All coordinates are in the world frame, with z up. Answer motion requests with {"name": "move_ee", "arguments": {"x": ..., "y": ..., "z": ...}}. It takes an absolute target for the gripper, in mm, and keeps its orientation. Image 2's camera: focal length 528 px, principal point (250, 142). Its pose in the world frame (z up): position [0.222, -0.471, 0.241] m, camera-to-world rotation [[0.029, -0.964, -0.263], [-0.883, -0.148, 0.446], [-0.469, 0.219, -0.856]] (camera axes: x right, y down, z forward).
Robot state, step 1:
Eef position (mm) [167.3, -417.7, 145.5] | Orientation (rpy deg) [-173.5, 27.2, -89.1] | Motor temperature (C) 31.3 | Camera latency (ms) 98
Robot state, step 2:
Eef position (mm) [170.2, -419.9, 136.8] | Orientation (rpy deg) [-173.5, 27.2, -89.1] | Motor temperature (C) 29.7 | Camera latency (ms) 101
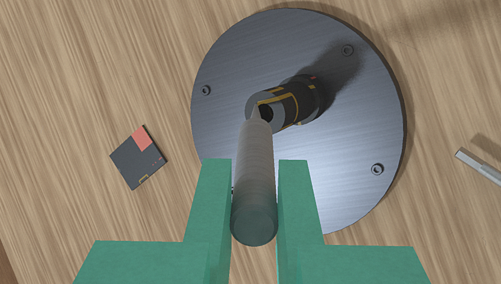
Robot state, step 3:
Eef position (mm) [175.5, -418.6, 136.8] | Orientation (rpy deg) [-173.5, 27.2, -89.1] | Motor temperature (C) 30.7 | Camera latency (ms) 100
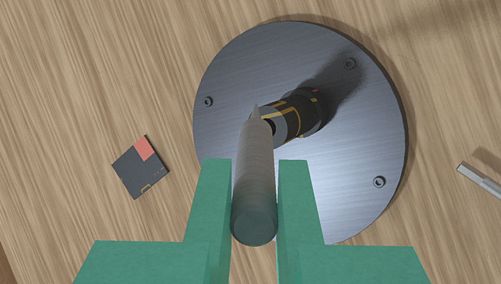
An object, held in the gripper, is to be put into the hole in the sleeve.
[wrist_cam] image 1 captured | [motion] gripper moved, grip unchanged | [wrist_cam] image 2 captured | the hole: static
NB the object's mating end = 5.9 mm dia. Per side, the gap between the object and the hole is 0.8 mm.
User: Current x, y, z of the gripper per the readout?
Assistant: [175.5, -418.6, 136.8]
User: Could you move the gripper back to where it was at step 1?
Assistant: {"name": "move_ee", "arguments": {"x": 167.3, "y": -417.7, "z": 145.5}}
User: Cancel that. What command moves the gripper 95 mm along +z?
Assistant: {"name": "move_ee", "arguments": {"x": 175.5, "y": -418.6, "z": 231.8}}
